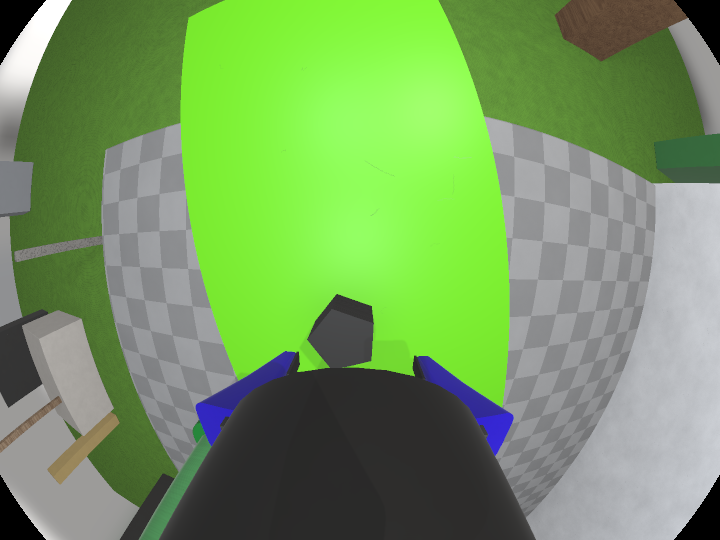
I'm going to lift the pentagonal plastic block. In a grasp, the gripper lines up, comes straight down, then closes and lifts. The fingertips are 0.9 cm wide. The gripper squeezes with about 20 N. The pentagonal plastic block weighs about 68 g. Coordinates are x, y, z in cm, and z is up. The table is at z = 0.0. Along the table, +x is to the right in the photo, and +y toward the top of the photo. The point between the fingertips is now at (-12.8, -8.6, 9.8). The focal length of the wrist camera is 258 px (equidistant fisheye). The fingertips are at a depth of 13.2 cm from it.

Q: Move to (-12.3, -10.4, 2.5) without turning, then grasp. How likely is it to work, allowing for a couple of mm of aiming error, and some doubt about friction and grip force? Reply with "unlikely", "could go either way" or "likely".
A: unlikely

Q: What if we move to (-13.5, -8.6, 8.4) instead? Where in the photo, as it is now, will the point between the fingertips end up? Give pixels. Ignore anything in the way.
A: (345, 348)

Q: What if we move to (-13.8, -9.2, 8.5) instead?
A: (339, 357)

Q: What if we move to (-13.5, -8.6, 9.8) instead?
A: (343, 360)

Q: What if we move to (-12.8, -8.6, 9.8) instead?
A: (356, 361)

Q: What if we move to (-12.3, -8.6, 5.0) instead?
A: (365, 326)

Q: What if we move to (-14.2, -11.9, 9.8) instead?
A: (333, 405)

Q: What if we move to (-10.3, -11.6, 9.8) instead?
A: (398, 401)

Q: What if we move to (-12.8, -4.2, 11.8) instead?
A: (354, 293)
